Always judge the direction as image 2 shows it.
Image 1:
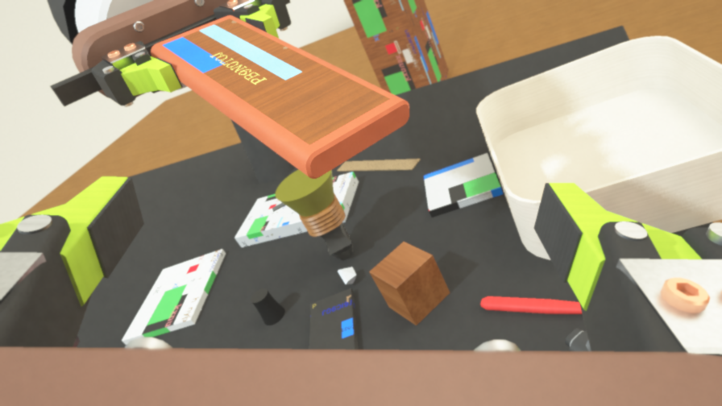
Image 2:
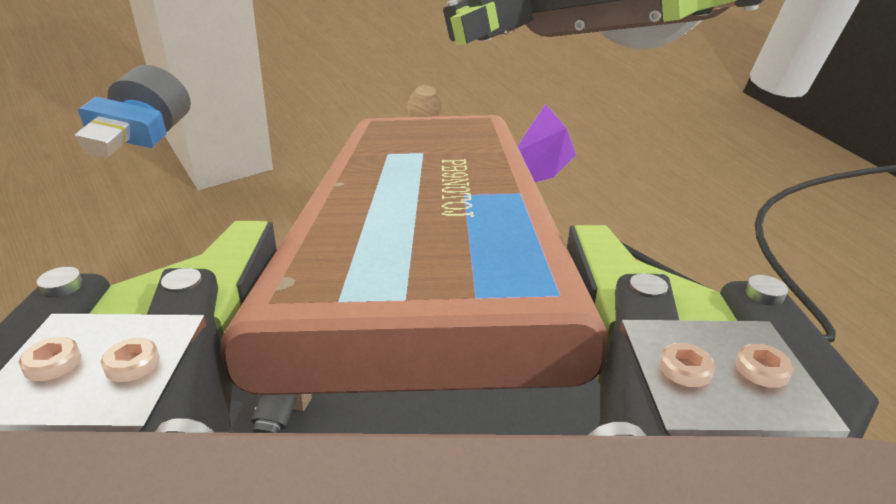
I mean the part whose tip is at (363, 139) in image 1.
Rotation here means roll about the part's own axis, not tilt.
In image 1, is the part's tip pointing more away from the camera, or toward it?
toward
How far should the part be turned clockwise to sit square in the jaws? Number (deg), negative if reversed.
+2
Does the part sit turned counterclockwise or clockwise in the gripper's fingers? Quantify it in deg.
counterclockwise, 2°
